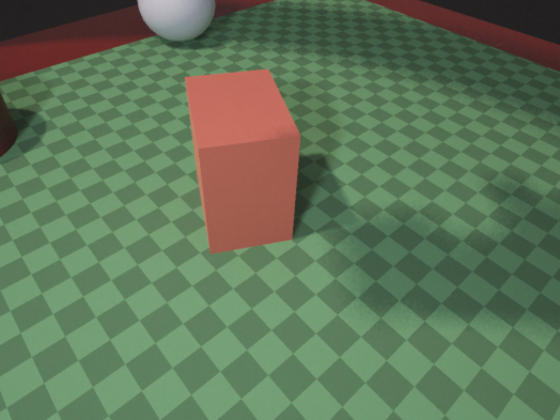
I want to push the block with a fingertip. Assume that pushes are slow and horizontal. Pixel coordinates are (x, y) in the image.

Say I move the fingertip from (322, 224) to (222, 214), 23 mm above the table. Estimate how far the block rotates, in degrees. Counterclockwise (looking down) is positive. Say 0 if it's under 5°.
-45
